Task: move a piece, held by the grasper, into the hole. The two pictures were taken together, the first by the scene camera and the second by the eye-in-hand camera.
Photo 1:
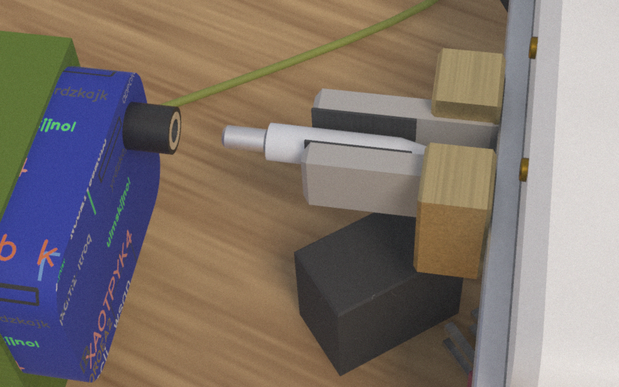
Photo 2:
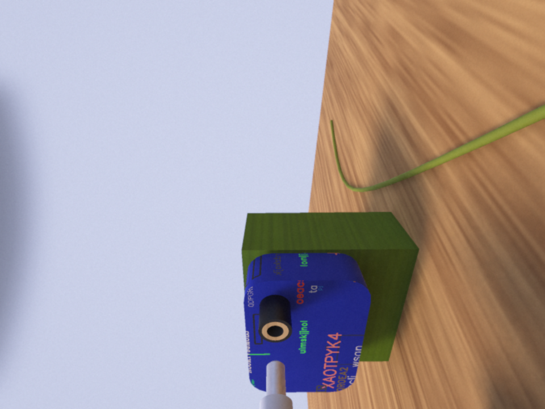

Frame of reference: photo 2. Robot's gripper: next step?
It's lined up and straight, so guide it straight in.
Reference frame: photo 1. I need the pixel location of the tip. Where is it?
(223, 136)
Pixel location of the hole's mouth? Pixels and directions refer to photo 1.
(174, 130)
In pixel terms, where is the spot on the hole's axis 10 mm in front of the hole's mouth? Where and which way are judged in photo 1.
(215, 135)
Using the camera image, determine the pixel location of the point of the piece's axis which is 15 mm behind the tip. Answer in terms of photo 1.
(285, 143)
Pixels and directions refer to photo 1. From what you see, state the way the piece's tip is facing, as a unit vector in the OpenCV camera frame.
[-0.98, -0.12, 0.13]
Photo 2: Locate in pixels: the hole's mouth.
(275, 331)
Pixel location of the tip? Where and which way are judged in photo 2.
(275, 364)
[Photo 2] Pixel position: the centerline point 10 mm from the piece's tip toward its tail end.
(276, 399)
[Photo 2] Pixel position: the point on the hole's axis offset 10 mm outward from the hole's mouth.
(275, 358)
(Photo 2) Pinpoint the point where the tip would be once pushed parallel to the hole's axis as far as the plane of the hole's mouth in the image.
(275, 331)
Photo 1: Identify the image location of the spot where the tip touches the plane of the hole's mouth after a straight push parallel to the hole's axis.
(174, 130)
